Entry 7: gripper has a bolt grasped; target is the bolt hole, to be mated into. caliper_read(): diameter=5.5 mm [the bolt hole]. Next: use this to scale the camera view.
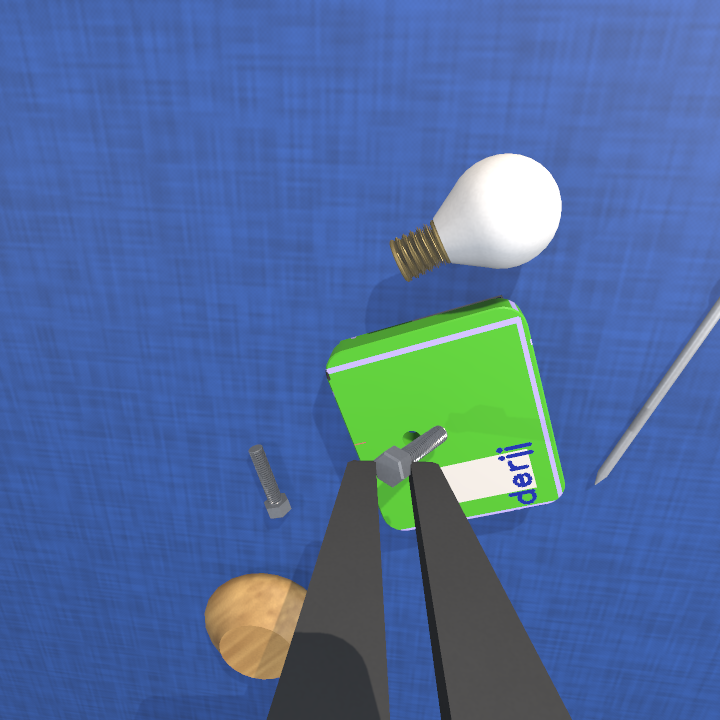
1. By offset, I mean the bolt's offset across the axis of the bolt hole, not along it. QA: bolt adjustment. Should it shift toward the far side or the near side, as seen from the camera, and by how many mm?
Far side, 5 mm

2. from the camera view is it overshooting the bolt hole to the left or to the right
to the right

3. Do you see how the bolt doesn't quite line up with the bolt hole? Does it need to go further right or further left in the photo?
It needs to go further left.

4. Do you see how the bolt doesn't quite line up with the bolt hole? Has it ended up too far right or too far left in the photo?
It's ended up too far right.

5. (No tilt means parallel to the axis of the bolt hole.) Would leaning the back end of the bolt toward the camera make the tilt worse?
Yes

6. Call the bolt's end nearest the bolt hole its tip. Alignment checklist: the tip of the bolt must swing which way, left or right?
left

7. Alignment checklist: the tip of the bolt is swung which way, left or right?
right
